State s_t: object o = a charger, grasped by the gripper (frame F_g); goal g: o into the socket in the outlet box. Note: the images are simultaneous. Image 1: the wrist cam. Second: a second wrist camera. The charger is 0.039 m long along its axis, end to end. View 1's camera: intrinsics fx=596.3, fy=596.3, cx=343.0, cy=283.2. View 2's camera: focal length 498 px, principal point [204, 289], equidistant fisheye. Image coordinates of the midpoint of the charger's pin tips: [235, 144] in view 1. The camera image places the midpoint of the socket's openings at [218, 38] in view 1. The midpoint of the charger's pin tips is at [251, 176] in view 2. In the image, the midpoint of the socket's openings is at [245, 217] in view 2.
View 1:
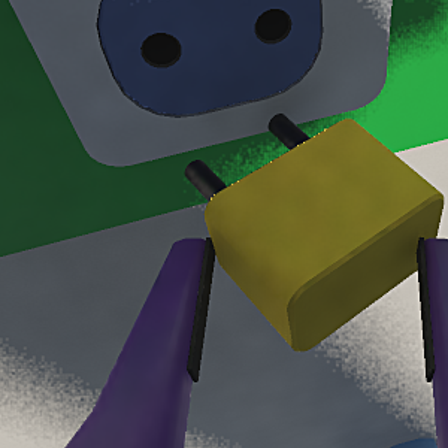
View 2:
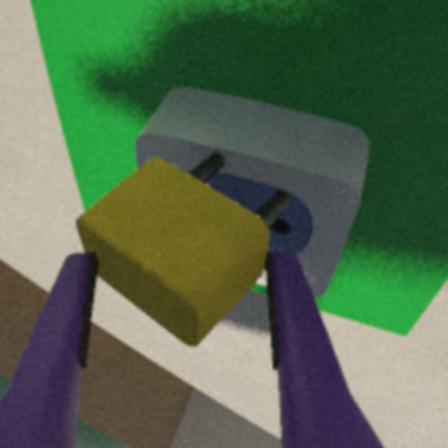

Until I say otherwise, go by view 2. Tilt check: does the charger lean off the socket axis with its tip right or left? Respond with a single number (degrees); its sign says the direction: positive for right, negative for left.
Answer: +20
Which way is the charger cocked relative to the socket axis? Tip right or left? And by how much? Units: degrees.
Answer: Right, 20°
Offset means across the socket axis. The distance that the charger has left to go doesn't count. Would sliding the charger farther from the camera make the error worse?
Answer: No
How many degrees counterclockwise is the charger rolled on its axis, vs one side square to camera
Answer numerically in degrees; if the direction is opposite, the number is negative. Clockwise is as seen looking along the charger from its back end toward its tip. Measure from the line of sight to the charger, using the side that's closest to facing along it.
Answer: +28
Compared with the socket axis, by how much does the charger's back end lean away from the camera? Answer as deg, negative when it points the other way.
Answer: +4
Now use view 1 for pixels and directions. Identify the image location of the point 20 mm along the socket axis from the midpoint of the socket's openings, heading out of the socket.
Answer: [248, 118]
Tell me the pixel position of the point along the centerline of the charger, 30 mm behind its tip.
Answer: [335, 241]
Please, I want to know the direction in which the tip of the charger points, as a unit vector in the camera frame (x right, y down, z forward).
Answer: [-0.64, -0.65, 0.41]
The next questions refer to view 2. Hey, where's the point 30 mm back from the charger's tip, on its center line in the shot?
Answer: [164, 255]
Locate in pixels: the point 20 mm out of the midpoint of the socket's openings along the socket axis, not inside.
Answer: [222, 275]
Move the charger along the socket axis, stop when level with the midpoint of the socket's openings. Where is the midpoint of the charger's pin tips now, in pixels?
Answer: [255, 165]
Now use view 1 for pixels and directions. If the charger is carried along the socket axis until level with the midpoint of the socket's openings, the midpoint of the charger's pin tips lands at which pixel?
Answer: [230, 130]
